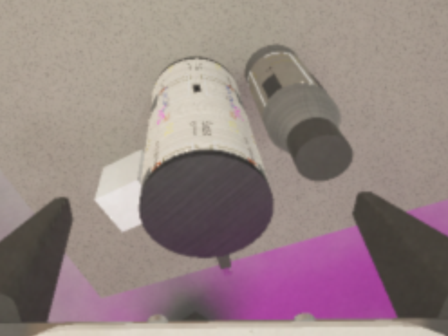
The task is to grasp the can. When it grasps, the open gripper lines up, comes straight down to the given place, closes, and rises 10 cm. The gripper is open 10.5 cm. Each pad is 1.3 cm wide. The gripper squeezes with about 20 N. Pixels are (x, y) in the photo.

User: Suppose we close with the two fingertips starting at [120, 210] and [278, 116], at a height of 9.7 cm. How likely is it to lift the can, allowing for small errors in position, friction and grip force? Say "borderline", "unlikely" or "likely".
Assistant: likely
